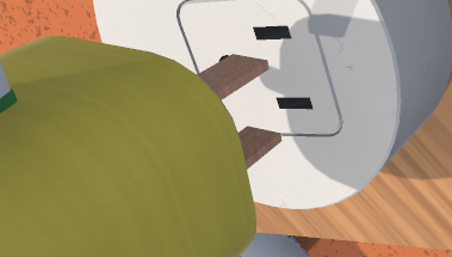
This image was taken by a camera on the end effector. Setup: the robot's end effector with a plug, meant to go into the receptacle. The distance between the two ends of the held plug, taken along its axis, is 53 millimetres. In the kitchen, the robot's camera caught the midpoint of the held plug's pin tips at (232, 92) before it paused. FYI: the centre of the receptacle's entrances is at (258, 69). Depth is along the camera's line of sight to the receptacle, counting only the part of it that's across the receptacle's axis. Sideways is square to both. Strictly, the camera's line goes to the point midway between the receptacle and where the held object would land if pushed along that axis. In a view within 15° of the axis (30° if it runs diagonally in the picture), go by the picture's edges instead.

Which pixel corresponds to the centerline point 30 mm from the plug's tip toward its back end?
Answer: (63, 201)
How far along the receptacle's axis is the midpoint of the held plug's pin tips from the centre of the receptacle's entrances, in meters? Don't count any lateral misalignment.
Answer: 0.0083 m
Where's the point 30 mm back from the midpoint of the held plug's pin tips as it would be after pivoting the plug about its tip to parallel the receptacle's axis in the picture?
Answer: (62, 199)
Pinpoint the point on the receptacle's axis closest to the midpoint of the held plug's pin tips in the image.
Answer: (225, 90)
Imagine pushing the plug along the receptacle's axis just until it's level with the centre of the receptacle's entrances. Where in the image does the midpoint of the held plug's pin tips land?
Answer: (265, 71)
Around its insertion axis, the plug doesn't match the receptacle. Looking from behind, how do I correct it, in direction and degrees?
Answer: Counter-clockwise by 10°
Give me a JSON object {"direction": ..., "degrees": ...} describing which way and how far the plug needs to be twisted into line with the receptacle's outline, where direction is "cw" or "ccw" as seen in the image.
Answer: {"direction": "ccw", "degrees": 10}
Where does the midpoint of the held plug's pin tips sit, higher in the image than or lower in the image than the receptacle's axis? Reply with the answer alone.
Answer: lower
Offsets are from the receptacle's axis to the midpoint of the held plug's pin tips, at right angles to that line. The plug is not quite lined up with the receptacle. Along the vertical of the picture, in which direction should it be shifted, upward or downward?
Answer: Upward
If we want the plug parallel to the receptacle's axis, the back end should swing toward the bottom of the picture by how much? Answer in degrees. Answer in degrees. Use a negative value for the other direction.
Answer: -1
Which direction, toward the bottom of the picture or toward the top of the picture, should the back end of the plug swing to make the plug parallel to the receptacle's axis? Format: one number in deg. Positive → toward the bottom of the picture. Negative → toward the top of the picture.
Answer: -1
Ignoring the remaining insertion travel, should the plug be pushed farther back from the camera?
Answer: Yes.
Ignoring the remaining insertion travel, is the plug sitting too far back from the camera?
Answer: No.
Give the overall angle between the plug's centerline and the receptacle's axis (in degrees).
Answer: 1°
